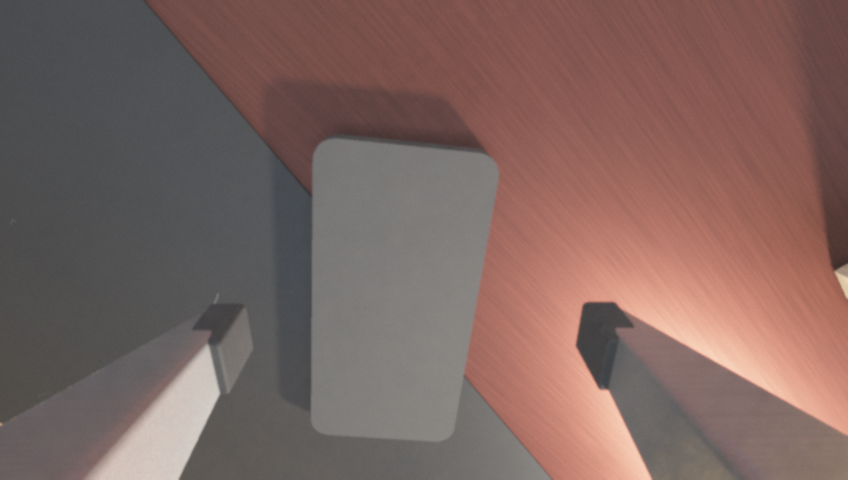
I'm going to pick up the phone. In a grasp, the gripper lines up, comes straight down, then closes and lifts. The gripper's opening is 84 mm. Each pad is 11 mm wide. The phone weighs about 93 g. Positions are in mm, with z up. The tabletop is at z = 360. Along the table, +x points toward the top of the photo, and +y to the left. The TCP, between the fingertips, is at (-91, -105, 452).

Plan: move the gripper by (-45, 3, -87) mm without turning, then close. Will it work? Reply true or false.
false
